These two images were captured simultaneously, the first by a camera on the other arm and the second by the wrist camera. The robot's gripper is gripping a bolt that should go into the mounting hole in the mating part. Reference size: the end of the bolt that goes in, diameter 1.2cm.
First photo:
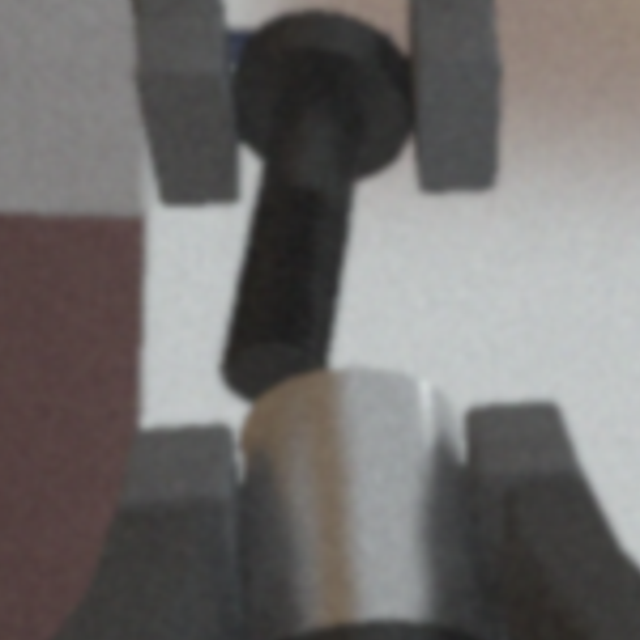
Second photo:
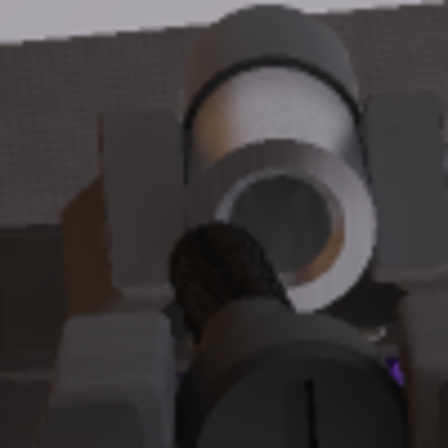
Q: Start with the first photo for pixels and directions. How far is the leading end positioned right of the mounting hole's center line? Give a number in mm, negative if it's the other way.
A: -8.1
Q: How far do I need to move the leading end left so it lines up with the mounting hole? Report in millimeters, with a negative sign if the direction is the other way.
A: -8.1
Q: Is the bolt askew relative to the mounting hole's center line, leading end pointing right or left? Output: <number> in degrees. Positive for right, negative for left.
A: -10
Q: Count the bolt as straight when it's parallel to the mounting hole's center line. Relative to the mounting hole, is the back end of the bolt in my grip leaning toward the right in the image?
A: Yes
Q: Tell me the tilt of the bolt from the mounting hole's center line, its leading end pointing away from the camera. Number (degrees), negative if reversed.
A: 0
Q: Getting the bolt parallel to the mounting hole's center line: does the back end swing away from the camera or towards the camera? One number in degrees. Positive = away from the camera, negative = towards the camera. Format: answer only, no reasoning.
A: 0
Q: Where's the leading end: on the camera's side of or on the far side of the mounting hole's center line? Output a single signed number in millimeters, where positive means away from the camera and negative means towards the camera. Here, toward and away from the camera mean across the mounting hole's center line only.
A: -0.9
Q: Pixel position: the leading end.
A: (271, 380)
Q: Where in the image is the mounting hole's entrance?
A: (350, 435)
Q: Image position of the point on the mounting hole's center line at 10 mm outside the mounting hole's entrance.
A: (345, 363)
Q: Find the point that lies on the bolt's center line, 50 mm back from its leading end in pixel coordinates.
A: (327, 76)
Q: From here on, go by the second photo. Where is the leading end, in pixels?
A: (215, 264)
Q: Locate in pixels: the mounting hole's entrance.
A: (280, 229)
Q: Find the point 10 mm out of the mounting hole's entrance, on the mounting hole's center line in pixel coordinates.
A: (283, 260)
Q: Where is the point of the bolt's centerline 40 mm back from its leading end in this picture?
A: (281, 408)
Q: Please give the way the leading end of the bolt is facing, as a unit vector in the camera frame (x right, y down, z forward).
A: [-0.28, -0.43, 0.86]
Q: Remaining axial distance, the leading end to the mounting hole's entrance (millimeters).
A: 7.3 mm
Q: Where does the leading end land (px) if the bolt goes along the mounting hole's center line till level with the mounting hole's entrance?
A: (215, 241)
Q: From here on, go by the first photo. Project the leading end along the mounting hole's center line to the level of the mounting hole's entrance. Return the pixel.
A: (273, 434)
